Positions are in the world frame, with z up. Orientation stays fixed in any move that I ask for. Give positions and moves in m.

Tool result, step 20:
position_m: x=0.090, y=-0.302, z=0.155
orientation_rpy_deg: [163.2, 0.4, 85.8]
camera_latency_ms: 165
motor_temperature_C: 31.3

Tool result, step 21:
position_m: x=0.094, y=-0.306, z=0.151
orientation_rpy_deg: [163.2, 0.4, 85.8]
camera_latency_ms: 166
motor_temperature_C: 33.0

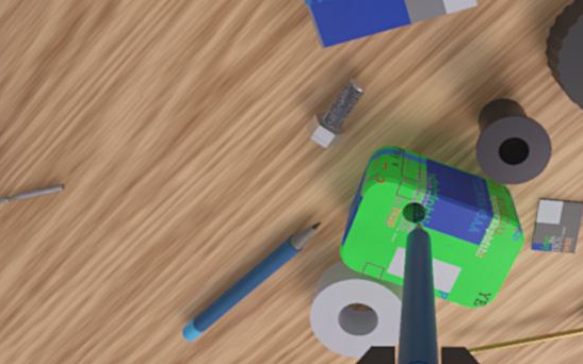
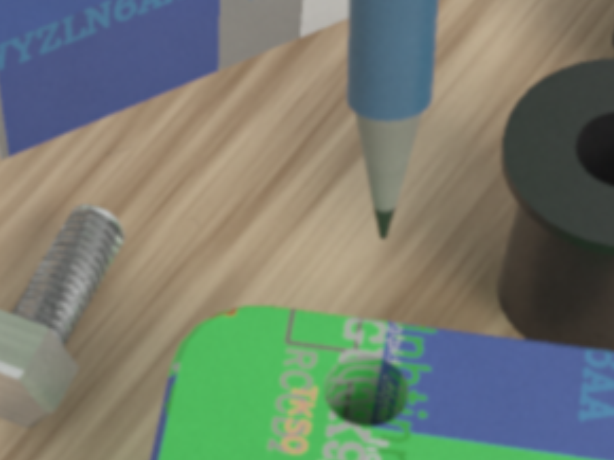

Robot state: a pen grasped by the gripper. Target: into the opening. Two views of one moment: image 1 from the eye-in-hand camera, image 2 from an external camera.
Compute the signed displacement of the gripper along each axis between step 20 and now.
x=0.004, y=-0.004, z=-0.004

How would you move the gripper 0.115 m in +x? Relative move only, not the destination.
x=0.115, y=0.000, z=0.000

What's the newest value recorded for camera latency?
166 ms

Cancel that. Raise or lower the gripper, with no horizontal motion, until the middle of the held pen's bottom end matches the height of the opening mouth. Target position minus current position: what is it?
x=0.000, y=0.000, z=-0.021
